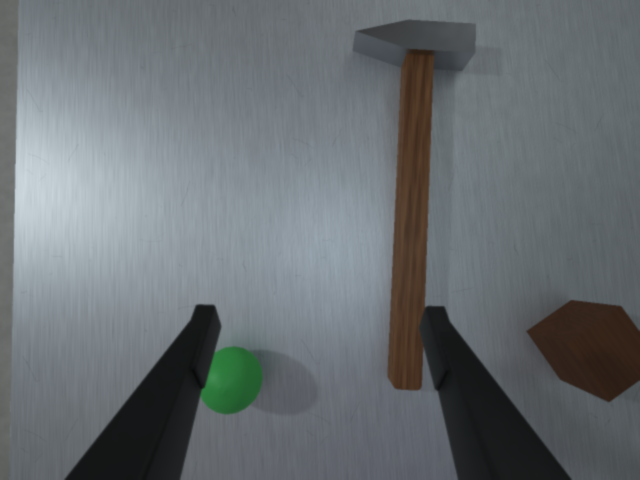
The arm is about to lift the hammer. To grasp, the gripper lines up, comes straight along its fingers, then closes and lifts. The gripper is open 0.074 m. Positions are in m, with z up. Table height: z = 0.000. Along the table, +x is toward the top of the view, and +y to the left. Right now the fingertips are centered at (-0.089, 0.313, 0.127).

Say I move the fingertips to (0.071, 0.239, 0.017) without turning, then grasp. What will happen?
It's held firmly, and lifts cleanly.

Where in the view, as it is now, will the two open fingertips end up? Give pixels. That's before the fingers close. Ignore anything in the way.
(371, 72) and (472, 73)

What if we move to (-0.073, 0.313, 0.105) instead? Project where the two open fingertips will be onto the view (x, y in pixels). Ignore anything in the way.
(235, 270) and (405, 271)

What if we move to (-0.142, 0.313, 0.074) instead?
(247, 406) and (393, 407)
